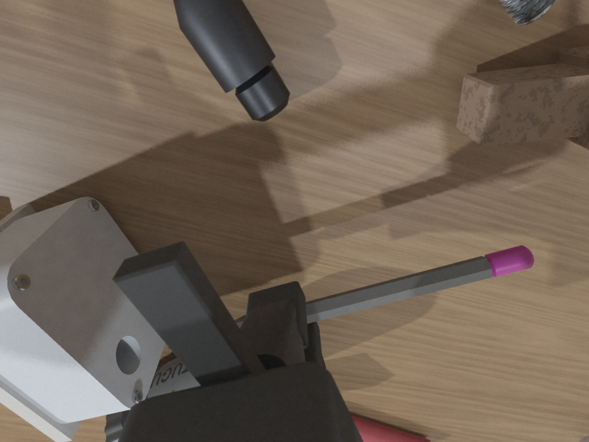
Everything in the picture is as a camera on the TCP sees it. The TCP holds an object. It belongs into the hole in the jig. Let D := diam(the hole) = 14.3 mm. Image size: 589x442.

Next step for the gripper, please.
It's lined up and straight, so push it straight in.

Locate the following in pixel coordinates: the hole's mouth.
x=129, y=354

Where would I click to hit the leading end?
x=168, y=347

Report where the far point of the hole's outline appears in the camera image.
x=140, y=351

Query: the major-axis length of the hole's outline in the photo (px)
39 px

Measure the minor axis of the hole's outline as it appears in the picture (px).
25 px

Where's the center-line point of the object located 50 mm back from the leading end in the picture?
x=293, y=315

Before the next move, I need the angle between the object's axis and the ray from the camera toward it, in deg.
58°

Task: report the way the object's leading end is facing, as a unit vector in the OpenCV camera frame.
[-0.94, 0.29, 0.16]

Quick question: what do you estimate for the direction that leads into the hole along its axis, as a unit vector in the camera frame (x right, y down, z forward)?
[-0.95, 0.28, 0.16]

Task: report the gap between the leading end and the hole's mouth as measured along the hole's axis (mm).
17 mm

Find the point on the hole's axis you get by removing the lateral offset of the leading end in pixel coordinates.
x=168, y=344

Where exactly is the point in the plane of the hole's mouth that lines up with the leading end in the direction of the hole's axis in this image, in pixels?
x=129, y=357

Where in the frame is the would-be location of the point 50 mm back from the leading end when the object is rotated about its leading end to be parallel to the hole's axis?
x=294, y=316
